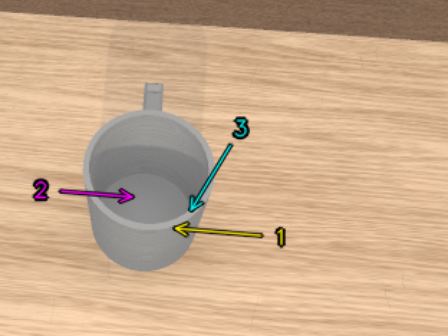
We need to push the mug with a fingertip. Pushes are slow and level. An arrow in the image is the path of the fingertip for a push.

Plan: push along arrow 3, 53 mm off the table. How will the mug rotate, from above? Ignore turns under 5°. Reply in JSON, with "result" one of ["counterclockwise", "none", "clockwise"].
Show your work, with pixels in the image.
The push goes from (230, 145) to (191, 209).
In the image, it goes mostly down.
The center of mass is at (146, 190). Projected to the push's height, it's at (147, 181).
The push's line passes right of the center of mass.
Pushing down, right of the center of mass, turns it clockwise.
Answer: {"result": "clockwise"}
